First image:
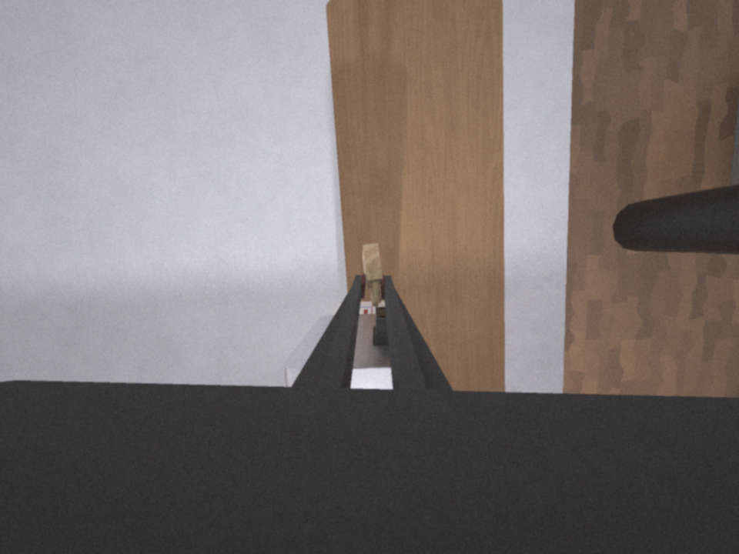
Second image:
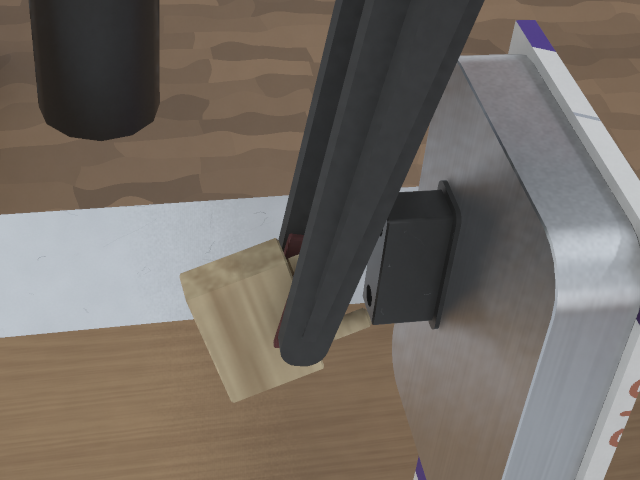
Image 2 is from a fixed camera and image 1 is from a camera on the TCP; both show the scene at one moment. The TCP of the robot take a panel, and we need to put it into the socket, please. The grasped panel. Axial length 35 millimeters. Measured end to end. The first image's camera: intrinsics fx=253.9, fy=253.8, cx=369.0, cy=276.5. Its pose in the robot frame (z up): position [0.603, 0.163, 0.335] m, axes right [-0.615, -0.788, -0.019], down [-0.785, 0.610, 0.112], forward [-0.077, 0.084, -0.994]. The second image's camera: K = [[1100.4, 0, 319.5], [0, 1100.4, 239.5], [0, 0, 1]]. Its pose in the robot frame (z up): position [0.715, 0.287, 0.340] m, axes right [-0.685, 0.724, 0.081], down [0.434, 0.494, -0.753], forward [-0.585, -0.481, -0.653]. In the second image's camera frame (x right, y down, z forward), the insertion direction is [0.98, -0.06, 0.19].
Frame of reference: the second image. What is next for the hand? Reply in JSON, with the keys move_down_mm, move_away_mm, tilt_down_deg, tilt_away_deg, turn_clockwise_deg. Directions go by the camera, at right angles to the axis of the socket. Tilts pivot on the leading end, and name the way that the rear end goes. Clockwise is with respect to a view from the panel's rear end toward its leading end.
{"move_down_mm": -4.4, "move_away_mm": 1.1, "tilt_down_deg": -17, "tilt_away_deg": -8, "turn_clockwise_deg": 5}
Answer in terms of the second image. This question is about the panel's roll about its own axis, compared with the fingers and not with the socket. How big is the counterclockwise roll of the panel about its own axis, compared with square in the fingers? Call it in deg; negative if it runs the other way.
2
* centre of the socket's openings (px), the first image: (383, 312)
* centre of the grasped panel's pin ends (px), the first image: (376, 304)
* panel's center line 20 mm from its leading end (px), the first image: (372, 274)
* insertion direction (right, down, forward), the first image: [0.04, 0.99, 0.11]
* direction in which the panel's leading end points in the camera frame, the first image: [0.13, 0.97, -0.20]
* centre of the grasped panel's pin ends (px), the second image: (358, 282)
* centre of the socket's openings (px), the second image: (374, 261)
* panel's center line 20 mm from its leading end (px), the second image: (271, 315)
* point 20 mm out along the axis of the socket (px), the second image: (283, 267)
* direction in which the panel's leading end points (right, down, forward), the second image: [0.93, -0.35, 0.06]
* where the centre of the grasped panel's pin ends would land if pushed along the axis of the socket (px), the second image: (377, 281)
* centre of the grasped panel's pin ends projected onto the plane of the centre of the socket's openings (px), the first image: (376, 311)
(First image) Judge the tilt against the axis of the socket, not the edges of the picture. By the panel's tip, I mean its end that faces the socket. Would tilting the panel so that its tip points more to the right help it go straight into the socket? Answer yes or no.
no
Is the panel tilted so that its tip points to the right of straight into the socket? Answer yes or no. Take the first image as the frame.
yes
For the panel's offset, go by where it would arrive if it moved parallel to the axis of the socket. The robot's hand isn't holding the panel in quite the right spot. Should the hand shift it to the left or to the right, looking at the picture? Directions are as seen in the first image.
It should shift it to the right.
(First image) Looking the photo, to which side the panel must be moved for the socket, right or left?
Right
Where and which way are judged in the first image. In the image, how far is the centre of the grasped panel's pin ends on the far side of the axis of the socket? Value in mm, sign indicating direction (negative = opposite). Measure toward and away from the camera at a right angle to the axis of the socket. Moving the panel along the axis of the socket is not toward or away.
2.4
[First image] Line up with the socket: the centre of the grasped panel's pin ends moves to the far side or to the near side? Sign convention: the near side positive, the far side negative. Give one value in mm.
2.4
